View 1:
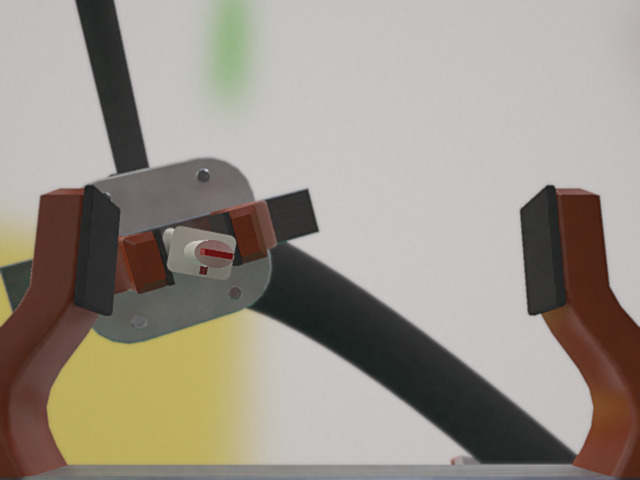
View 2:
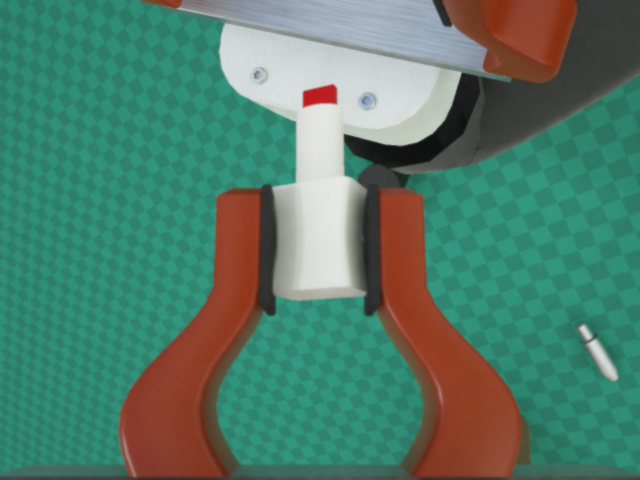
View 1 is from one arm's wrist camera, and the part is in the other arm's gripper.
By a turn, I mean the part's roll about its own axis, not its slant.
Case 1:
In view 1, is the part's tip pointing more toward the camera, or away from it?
toward
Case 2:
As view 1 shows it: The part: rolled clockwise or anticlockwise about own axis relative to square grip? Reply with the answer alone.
clockwise
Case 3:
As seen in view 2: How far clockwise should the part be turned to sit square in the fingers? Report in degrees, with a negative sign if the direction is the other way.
+26
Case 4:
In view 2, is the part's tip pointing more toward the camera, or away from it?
away
